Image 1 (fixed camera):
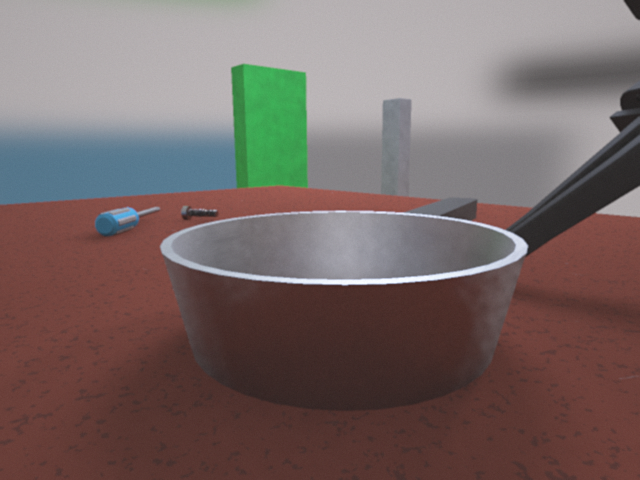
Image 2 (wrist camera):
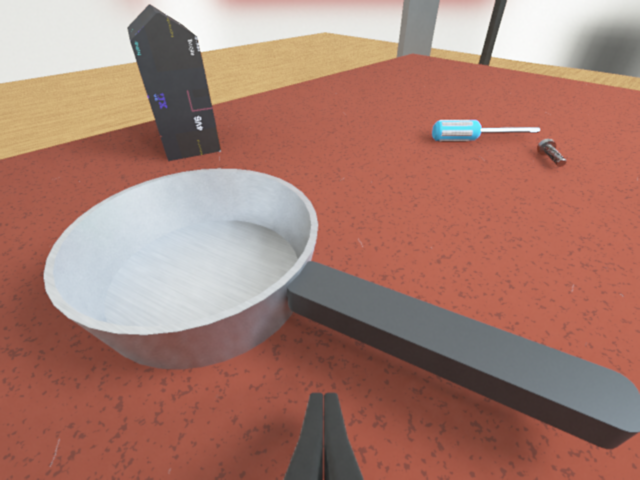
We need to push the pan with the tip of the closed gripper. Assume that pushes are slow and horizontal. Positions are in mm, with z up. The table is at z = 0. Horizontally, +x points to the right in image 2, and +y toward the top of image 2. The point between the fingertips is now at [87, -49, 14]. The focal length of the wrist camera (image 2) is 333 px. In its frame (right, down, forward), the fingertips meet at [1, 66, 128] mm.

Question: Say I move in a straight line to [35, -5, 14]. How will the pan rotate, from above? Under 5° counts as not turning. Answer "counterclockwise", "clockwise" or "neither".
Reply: clockwise

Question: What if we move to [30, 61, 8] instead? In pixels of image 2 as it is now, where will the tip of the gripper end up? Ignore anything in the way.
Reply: [234, 242]

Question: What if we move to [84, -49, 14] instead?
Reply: [315, 412]

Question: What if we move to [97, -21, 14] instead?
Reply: [346, 347]

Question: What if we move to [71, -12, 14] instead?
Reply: [288, 331]

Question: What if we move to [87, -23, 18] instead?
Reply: [323, 346]
